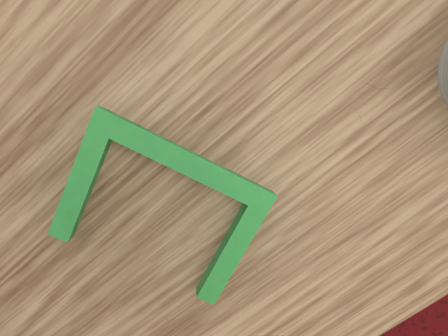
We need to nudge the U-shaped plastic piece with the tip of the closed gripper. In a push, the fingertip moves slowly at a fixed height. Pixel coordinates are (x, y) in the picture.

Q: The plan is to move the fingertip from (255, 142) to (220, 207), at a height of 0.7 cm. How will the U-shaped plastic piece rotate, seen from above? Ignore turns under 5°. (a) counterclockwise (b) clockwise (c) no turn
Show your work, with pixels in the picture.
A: In the picture, it goes mostly down.
The center of mass is at (169, 195).
The push's line passes right of the center of mass.
Pushing down, right of the center of mass, turns it clockwise.
Answer: b
